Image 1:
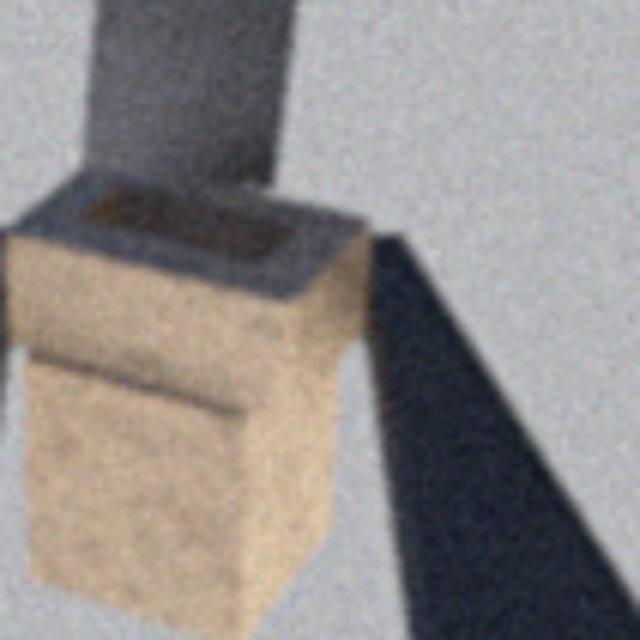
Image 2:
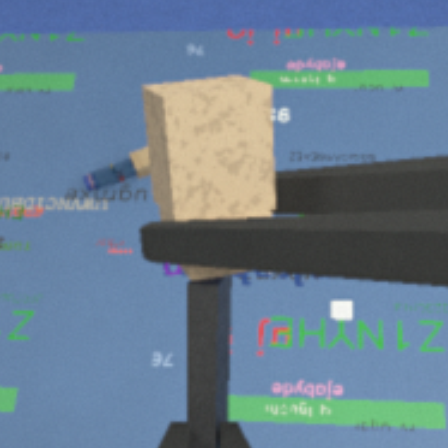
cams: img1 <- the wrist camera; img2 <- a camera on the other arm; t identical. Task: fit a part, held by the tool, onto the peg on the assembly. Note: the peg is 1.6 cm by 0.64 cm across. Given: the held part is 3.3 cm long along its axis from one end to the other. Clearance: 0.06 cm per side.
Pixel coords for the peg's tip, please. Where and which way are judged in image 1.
(177, 165)
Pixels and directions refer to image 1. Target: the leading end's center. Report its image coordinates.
(187, 222)
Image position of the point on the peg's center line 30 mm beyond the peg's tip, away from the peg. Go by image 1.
(142, 484)
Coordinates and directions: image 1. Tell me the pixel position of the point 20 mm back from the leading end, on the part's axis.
(184, 429)
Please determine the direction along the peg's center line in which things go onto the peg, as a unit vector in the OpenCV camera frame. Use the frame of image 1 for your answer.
[0.10, -0.92, -0.38]
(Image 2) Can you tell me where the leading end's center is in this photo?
(215, 255)
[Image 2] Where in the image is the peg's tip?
(210, 275)
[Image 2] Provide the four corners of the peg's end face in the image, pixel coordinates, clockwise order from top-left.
(203, 265), (232, 266), (218, 285), (186, 283)
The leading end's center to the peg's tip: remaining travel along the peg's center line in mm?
4.4 mm
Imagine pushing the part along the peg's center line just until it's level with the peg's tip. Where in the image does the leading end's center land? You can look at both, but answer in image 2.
(214, 276)
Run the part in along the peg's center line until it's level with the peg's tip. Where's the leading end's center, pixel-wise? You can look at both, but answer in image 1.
(193, 172)
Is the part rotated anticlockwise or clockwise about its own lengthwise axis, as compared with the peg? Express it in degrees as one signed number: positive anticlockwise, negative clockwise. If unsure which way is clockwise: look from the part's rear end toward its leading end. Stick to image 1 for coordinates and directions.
27
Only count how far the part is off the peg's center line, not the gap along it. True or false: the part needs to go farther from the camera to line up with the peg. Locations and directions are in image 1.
True
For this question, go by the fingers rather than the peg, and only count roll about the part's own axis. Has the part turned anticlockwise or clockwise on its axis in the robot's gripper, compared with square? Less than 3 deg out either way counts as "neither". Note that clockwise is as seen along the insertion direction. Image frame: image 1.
anticlockwise
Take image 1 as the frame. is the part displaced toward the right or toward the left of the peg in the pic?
toward the right
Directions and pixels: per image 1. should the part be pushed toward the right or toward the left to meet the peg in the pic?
toward the left
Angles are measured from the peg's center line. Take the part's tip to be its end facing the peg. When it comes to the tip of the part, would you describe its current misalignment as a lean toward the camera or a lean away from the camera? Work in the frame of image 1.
Toward
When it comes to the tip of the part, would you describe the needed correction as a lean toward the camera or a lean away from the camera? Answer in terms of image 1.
Away
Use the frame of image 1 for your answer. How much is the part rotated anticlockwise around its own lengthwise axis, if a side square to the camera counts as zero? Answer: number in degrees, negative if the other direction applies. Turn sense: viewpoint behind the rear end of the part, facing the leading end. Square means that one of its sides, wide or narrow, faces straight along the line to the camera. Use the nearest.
26
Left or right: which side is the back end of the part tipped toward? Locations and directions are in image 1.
Right
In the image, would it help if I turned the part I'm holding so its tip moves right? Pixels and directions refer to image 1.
Yes
